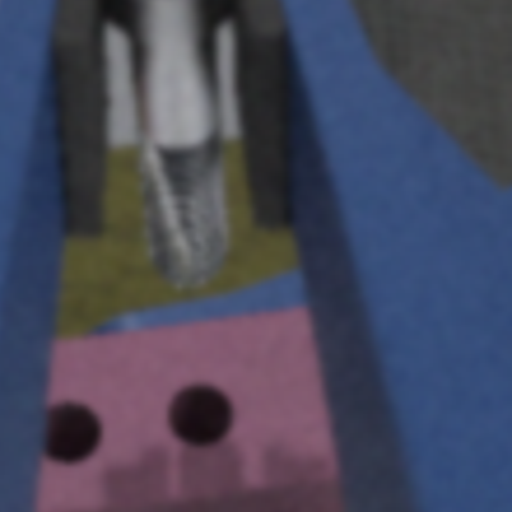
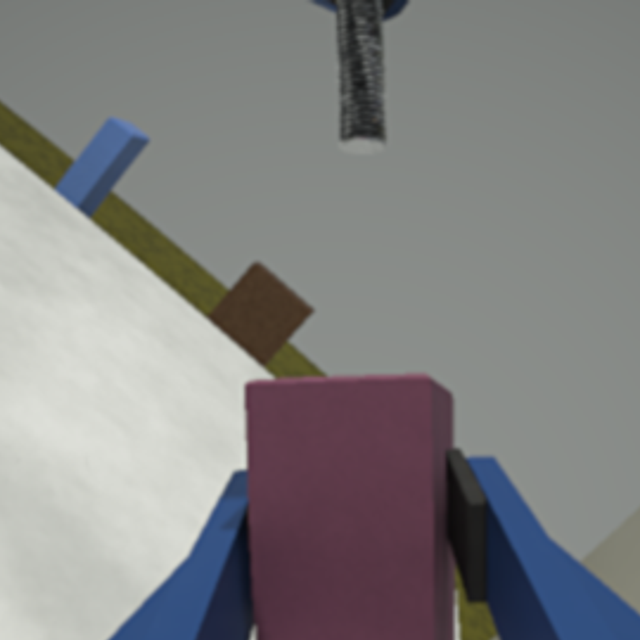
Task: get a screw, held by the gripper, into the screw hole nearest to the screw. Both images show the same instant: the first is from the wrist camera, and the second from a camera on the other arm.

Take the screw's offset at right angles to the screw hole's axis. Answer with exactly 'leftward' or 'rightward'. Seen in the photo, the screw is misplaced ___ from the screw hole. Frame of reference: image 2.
rightward
